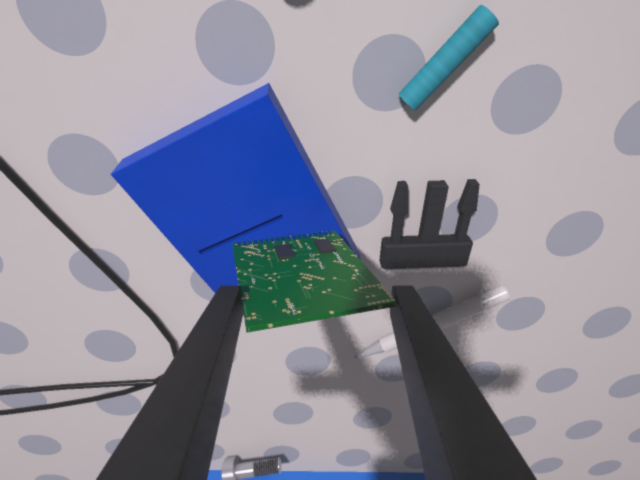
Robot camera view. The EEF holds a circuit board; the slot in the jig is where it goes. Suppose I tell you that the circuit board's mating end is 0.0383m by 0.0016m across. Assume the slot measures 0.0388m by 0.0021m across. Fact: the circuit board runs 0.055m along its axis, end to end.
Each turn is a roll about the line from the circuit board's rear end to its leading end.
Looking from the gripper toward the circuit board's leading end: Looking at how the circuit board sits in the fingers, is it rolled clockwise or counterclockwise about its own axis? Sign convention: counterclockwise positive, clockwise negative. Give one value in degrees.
+2
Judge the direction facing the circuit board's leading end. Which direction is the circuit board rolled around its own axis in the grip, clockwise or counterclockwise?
clockwise
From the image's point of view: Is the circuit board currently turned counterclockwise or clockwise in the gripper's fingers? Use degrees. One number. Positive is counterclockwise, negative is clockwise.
+2
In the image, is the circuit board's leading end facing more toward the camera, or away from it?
away
